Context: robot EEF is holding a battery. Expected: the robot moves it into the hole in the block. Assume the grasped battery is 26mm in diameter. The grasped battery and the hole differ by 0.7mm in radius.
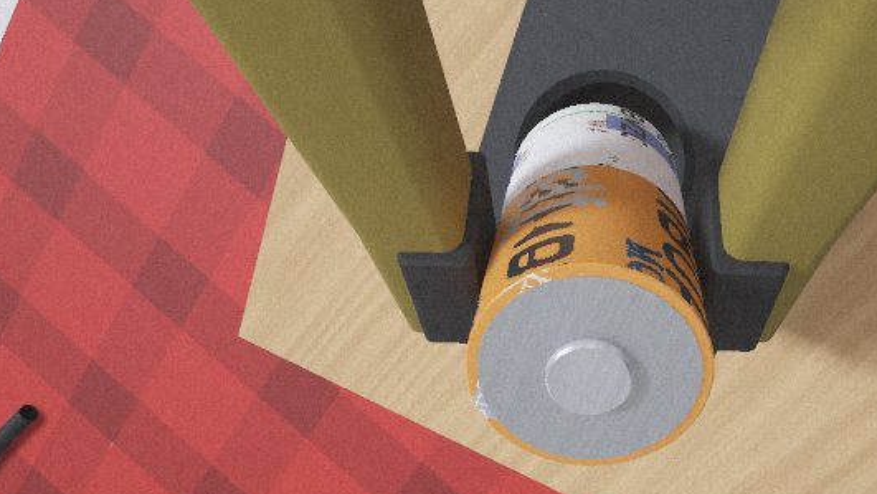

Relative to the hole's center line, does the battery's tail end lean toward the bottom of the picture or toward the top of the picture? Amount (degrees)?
down, 16 degrees

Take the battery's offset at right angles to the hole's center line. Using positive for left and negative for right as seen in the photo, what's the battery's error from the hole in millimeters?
-1.0 mm

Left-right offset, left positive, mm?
-1.0 mm

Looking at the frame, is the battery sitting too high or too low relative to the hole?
Too low

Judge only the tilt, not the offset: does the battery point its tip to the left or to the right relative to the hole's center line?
left

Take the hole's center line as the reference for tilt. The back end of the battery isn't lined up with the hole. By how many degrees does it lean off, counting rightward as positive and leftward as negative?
+13°

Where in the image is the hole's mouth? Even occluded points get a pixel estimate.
(601, 165)

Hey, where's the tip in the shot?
(594, 182)

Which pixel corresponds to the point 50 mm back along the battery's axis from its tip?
(589, 373)

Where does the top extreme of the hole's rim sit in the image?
(602, 82)

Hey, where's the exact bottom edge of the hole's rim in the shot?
(601, 244)

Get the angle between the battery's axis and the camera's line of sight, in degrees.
23 degrees

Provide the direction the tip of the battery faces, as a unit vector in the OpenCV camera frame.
[0.03, -0.47, 0.88]

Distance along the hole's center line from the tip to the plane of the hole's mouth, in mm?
Can't tell exactly from nearly end-on: about 1 to 15 mm. A look from the side would help.

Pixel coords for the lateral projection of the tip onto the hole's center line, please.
(588, 170)

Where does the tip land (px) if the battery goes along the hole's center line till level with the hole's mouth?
(607, 175)
